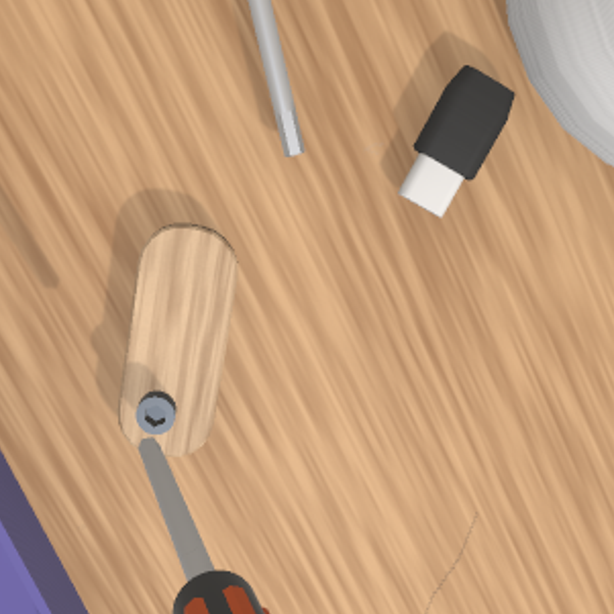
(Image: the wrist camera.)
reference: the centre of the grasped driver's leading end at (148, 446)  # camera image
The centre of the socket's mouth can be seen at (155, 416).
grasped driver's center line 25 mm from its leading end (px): (164, 484)
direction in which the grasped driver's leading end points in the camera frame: [-0.25, -0.31, 0.92]
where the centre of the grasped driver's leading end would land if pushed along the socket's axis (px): (153, 427)
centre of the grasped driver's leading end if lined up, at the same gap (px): (150, 434)
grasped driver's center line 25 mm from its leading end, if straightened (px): (139, 479)
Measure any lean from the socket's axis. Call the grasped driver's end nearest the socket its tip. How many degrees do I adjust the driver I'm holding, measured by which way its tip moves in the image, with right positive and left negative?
12°
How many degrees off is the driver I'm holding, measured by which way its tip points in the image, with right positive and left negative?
-12°
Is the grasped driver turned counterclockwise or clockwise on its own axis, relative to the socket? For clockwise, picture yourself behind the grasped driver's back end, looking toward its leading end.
clockwise
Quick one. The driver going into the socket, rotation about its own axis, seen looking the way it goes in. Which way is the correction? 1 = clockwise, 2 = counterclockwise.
2
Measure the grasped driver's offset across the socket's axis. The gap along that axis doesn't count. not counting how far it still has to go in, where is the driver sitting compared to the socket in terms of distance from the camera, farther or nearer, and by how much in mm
farther, 2.9 mm
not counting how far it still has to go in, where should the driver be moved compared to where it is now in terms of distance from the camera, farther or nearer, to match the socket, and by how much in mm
nearer, 2.9 mm
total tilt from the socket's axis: 12 degrees
